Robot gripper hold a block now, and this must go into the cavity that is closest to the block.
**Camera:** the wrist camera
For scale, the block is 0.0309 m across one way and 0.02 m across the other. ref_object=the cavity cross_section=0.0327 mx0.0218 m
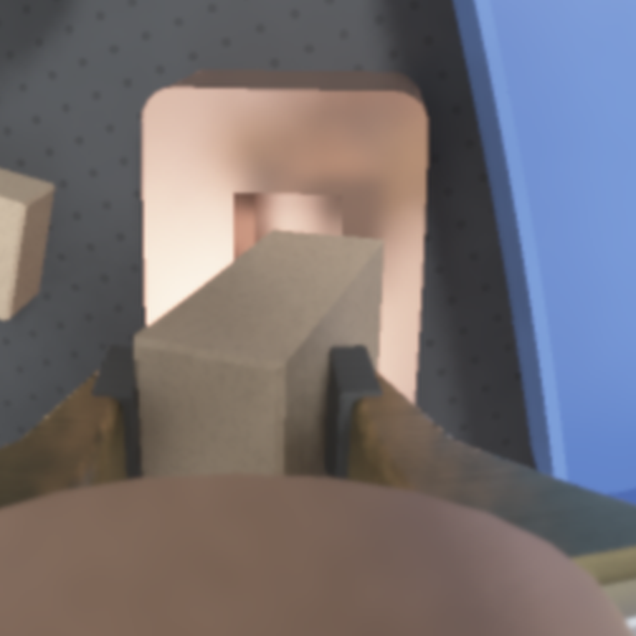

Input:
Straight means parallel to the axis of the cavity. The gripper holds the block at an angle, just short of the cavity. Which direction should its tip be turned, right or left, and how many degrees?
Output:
Left, 12 degrees
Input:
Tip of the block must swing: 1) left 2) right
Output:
1
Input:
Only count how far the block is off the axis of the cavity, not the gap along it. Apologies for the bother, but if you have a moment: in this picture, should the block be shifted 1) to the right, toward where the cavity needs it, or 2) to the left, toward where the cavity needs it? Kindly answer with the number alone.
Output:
2
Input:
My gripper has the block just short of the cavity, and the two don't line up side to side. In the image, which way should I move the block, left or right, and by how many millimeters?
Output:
Left, 9.6 mm
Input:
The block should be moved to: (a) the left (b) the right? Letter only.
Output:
a
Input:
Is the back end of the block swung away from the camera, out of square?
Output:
Yes
